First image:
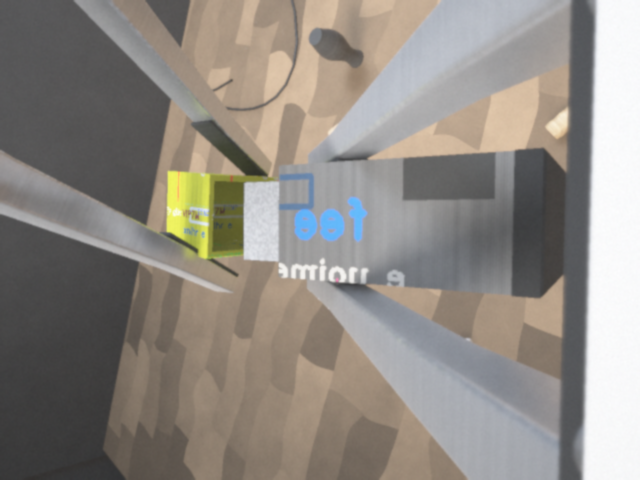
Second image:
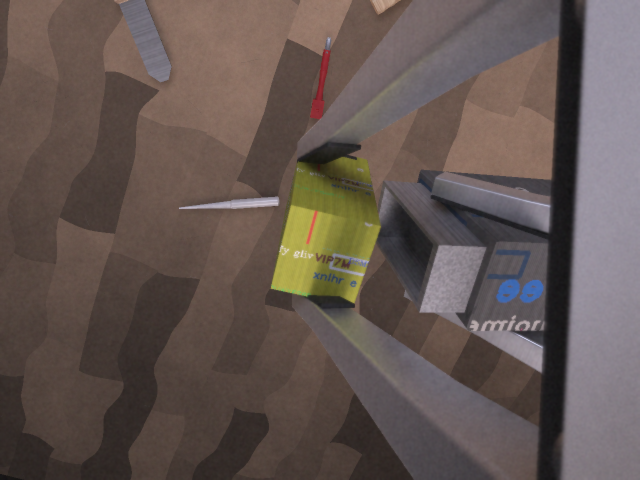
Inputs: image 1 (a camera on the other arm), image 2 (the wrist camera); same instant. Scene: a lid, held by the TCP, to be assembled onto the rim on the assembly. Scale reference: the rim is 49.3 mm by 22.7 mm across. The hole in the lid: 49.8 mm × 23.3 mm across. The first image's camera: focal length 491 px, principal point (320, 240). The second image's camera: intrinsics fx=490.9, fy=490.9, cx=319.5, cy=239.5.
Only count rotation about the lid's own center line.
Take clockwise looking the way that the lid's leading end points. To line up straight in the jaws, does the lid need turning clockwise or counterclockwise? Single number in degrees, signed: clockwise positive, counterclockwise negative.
-27
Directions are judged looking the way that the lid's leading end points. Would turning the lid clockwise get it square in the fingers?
No
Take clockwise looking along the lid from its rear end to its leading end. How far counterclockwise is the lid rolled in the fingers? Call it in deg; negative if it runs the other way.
-27
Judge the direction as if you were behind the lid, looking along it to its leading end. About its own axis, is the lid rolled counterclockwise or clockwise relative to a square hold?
Clockwise
